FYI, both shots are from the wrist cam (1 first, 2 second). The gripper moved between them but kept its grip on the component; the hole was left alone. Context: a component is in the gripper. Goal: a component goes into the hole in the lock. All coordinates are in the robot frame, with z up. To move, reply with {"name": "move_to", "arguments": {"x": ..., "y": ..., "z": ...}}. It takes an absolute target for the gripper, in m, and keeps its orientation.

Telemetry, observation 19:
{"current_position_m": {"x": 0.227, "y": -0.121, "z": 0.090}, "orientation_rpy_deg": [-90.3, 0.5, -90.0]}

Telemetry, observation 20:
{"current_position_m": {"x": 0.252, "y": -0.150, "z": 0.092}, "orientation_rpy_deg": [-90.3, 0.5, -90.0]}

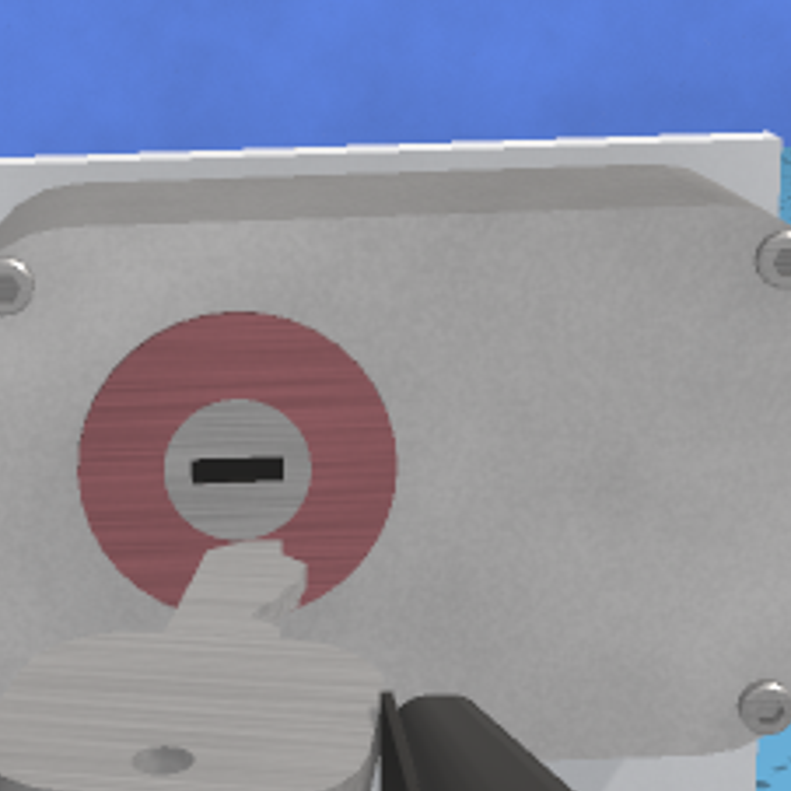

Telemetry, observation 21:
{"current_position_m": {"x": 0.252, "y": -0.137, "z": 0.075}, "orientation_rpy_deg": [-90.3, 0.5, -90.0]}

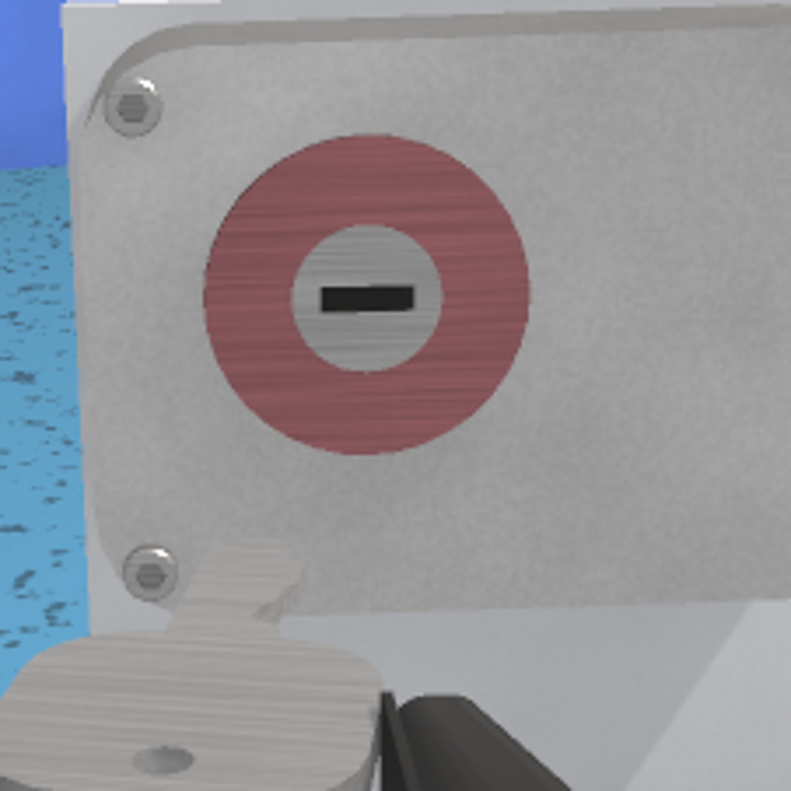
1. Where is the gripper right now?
{"x": 0.252, "y": -0.137, "z": 0.075}
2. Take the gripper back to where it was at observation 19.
{"name": "move_to", "arguments": {"x": 0.227, "y": -0.121, "z": 0.090}}
